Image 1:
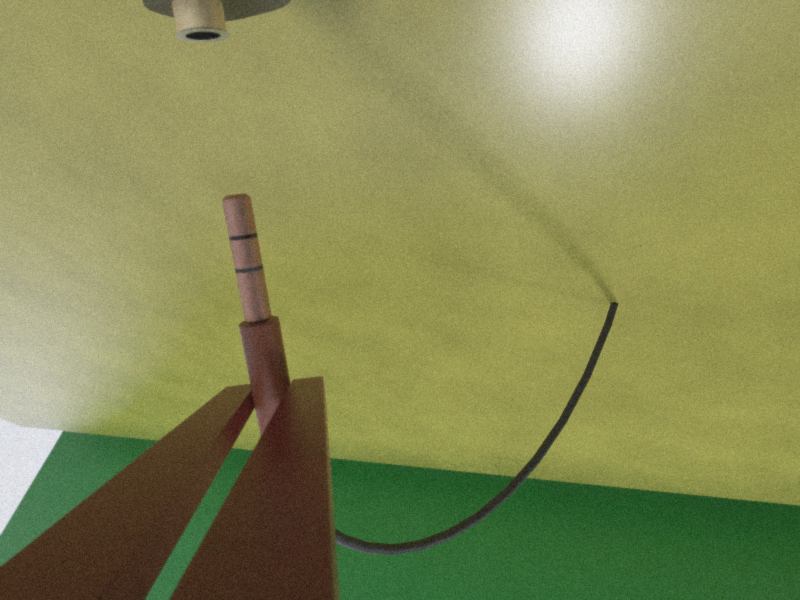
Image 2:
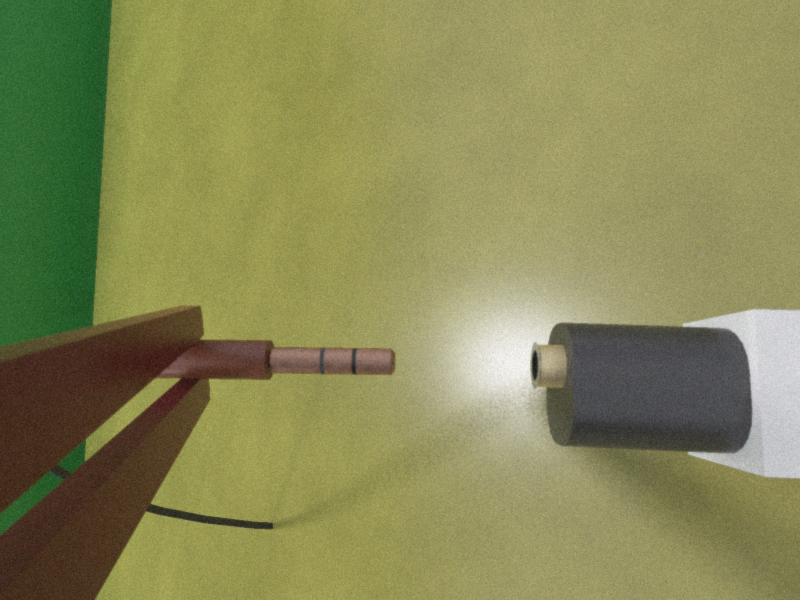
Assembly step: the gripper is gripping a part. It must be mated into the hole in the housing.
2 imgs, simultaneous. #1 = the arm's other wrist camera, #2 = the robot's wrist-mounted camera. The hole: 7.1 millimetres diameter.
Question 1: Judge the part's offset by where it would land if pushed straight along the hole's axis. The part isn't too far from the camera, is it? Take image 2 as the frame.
Yes, it is.
